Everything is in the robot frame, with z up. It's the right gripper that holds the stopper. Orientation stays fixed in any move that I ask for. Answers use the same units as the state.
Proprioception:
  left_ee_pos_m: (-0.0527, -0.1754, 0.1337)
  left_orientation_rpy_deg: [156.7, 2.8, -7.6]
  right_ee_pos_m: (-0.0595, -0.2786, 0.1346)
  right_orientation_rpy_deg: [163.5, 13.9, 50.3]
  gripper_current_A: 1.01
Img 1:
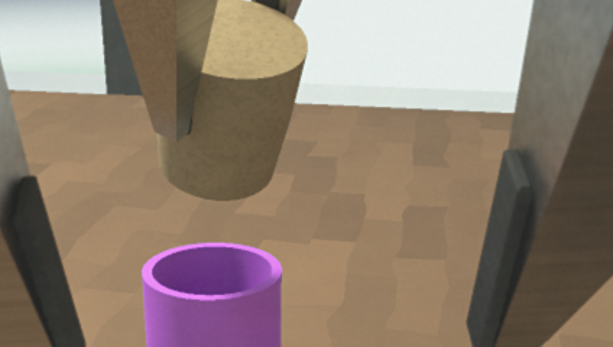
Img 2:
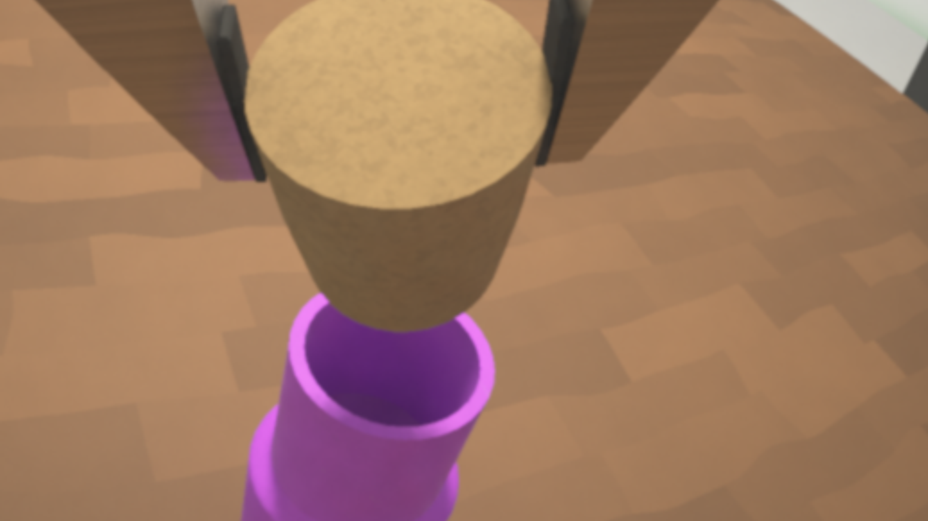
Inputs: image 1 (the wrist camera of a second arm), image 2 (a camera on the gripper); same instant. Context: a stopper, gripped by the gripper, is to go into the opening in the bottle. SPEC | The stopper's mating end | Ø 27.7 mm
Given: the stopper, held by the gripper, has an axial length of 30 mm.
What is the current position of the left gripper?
(-0.0527, -0.1754, 0.1337)
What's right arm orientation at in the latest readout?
[163.5, 13.9, 50.3]
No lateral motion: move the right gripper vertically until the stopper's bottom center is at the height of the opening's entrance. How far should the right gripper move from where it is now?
(0.0000, 0.0000, -0.0275)
